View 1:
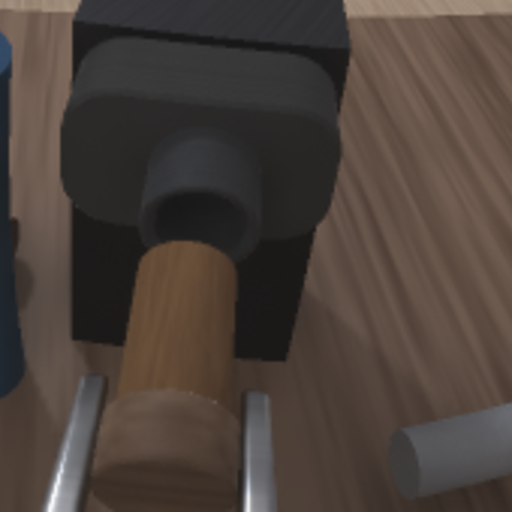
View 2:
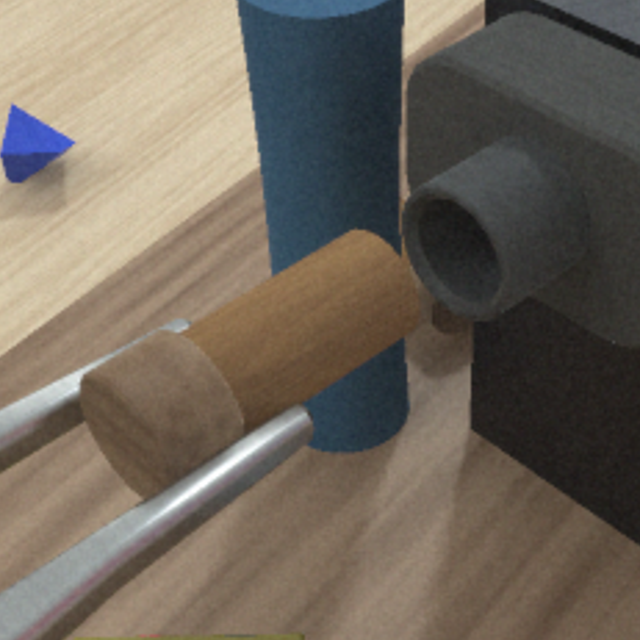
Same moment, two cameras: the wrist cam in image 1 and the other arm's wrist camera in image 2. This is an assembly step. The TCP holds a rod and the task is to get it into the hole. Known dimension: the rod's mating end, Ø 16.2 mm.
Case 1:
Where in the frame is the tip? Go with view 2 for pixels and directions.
[378, 282]
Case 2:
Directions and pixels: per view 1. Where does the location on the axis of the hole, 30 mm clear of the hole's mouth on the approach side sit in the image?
[186, 359]
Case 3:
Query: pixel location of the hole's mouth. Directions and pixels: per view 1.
[198, 231]
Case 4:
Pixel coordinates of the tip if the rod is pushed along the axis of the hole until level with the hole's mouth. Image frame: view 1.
[192, 221]
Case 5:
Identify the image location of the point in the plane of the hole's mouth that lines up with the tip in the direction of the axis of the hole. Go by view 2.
[446, 240]
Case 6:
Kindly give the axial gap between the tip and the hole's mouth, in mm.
13.4 mm
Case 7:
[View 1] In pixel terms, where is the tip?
[187, 274]
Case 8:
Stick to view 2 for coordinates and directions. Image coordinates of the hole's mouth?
[452, 255]
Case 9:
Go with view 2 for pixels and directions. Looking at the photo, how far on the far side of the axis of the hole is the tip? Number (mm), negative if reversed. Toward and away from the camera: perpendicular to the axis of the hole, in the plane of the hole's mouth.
-0.8
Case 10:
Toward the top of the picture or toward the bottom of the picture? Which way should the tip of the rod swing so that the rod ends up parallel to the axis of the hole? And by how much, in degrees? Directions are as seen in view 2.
0°
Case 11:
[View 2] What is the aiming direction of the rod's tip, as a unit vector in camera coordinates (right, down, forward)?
[0.72, -0.50, 0.48]
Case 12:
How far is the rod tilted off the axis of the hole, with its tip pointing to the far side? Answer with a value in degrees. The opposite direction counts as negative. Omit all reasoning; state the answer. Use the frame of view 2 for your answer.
0
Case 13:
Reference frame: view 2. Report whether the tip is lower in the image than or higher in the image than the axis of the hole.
higher
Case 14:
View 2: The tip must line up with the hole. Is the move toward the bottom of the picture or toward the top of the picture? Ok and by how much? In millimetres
down, 2.3 mm
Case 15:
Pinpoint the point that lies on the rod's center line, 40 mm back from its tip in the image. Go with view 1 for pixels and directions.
[165, 476]
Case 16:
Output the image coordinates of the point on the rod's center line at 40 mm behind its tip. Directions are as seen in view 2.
[143, 429]
